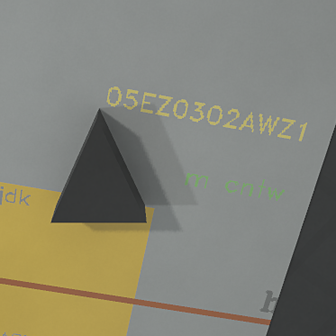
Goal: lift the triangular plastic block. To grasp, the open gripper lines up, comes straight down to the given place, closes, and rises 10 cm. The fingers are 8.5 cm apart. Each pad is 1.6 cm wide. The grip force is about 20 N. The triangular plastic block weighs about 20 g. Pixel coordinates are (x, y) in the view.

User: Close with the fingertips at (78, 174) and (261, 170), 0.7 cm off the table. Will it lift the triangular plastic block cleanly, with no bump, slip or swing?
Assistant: No.
